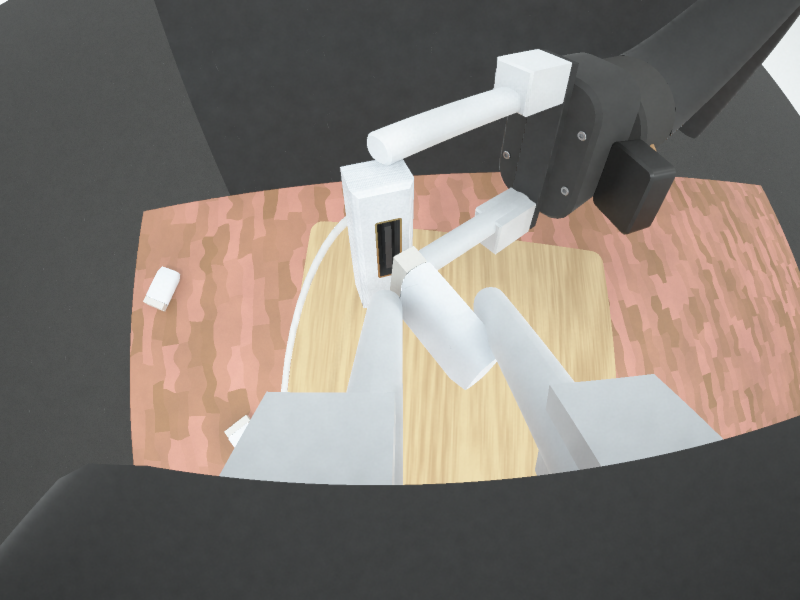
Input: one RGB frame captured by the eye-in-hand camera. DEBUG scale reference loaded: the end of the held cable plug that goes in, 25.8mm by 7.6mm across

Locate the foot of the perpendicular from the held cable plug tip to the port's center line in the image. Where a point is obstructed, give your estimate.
[401, 277]

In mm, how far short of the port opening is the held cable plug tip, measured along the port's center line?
13.6 mm

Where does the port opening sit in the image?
[389, 249]

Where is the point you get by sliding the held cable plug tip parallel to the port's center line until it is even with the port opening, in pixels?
[387, 245]

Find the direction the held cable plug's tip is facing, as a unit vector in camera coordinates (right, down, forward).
[-0.59, -0.73, 0.34]

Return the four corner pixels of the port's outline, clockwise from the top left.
[376, 224], [399, 219], [400, 271], [379, 276]

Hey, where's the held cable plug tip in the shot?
[399, 273]

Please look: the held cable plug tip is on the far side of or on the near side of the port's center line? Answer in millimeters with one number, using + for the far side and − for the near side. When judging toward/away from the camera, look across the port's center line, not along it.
-2.2

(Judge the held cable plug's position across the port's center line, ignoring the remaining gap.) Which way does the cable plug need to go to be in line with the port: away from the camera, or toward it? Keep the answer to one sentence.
It needs to go away from the camera.

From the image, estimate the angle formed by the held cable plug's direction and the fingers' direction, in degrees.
57.4°

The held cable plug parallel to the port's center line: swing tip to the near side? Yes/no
No

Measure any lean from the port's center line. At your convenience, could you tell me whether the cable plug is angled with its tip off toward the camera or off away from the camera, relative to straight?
Toward

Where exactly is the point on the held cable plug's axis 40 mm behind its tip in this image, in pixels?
[480, 369]

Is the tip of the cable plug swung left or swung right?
It's swung left.

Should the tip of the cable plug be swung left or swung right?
It should be swung right.

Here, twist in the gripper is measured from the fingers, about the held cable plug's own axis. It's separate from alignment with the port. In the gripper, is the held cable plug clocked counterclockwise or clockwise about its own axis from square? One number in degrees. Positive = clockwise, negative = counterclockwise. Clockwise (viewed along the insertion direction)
7.2

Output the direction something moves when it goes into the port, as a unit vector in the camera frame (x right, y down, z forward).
[-0.31, -0.76, 0.58]
